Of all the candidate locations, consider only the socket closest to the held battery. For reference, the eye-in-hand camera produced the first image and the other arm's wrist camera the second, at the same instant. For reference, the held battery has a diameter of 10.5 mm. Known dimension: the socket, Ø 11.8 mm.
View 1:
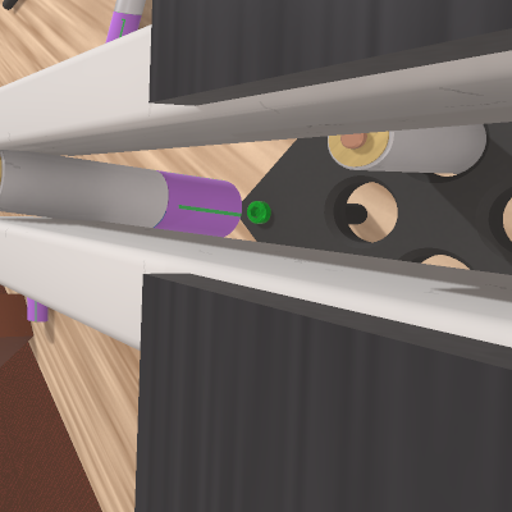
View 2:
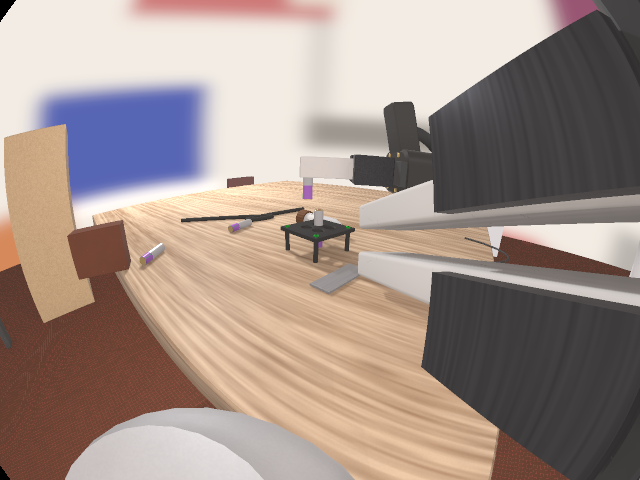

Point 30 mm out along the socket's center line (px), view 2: (307, 200)
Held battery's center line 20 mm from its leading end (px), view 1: (120, 195)
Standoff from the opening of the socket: 31.0 mm
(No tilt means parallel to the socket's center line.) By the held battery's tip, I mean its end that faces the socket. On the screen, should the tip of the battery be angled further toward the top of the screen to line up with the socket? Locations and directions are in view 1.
Yes
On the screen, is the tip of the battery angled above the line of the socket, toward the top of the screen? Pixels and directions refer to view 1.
No
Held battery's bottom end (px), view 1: (220, 209)
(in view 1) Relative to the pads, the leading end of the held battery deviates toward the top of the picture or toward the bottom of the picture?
Down
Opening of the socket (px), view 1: (359, 211)
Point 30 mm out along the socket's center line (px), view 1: (224, 209)
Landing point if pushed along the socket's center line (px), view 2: (307, 226)
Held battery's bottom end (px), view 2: (307, 199)
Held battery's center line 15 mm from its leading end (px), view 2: (307, 185)
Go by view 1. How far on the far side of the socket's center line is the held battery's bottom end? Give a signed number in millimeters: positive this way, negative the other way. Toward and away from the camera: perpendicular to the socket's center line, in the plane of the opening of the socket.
0.0
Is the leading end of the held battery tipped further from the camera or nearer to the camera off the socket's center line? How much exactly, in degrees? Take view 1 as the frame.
0°
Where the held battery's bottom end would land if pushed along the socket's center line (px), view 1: (359, 212)
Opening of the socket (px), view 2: (307, 226)
